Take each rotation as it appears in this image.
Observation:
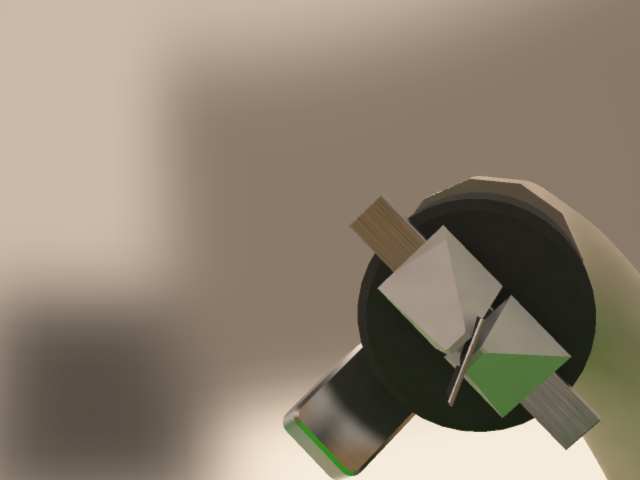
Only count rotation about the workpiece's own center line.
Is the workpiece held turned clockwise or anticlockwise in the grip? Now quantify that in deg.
Anticlockwise, 24.8 degrees
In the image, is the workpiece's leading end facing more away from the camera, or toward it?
Toward
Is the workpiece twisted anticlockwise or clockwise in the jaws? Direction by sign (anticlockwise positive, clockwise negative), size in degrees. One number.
+24.8
